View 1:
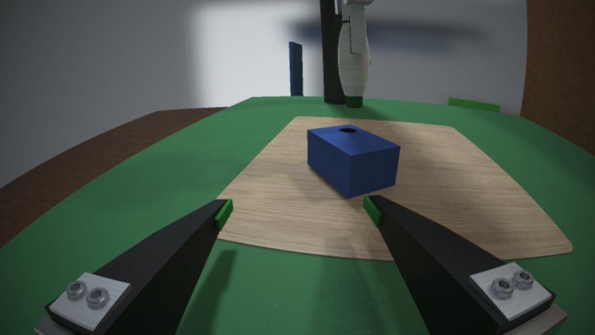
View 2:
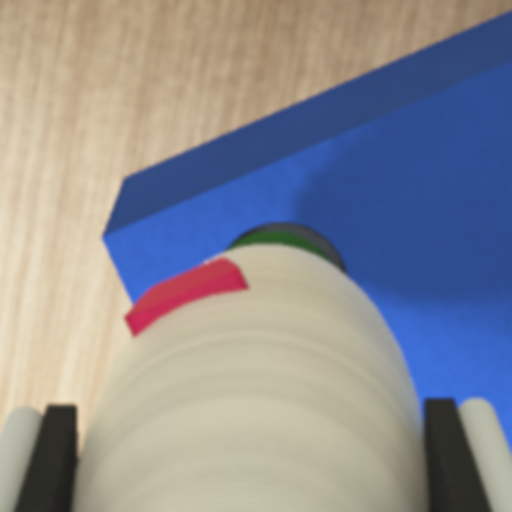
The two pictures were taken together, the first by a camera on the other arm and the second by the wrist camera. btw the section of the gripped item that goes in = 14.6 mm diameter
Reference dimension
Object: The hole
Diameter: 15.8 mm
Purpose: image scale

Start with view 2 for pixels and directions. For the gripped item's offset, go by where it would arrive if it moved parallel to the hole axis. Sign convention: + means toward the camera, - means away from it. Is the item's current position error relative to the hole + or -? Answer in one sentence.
The error is +.
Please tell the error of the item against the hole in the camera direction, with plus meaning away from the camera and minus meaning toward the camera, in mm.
-5.3 mm
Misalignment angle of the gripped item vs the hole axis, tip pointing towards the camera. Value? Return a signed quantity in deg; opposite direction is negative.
1
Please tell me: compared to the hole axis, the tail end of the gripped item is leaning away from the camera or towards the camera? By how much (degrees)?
1° away
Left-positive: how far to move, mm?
-0.8 mm
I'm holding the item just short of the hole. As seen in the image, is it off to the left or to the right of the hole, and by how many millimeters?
To the left, 0.8 mm
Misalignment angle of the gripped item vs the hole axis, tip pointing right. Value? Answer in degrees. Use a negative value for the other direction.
3
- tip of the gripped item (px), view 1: x=354, y=107
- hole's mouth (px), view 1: x=348, y=130
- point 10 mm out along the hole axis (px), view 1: x=348, y=119
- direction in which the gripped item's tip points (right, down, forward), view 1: [0.05, 0.93, 0.37]
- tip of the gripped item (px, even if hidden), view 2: x=273, y=295
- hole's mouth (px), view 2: x=280, y=287
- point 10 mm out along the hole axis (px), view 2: x=282, y=312
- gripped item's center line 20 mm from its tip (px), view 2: x=266, y=361
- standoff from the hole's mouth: 20.9 mm
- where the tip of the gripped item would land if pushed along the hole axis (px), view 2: x=271, y=245
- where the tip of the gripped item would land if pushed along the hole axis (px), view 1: x=353, y=129
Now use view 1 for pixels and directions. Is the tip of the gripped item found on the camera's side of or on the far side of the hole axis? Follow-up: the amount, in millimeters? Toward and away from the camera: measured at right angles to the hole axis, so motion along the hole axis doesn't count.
2.1 mm to the far side
